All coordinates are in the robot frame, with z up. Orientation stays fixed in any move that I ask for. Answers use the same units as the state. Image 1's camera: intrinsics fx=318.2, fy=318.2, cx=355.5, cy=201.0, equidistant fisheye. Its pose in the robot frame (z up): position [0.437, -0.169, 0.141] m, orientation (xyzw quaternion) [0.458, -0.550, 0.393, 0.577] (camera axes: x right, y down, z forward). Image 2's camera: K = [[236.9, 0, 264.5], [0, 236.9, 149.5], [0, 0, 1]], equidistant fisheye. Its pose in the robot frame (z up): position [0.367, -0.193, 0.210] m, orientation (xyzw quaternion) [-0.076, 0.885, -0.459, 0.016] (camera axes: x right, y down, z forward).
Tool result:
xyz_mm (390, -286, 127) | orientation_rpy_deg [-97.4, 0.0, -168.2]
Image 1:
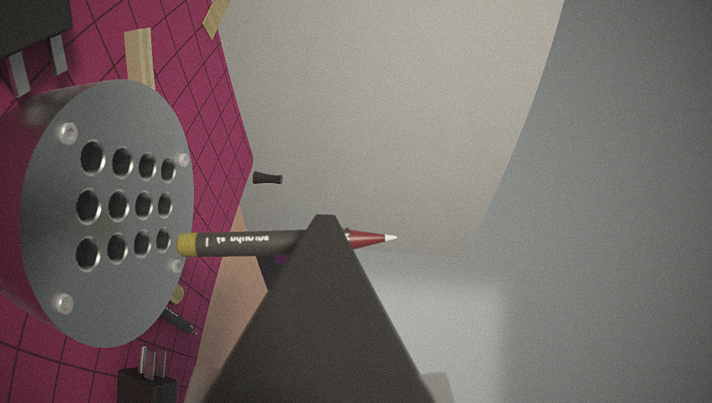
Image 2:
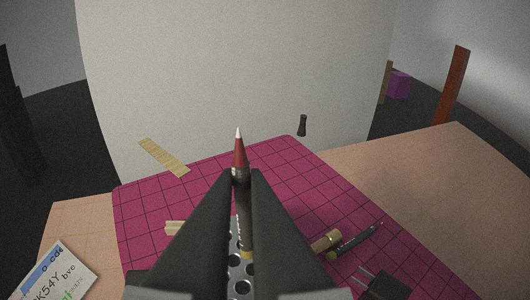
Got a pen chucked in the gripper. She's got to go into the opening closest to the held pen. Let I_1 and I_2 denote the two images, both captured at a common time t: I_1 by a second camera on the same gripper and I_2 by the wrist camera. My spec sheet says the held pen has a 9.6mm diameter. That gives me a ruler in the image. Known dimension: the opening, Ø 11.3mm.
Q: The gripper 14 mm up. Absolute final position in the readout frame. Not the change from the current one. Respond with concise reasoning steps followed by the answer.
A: Now at (390, -286, 127)
Move by (0, 0, 14)
x: 390 + 0 = 390
y: -286 + 0 = -286
z: 127 + 14 = 141
=> (390, -286, 141)
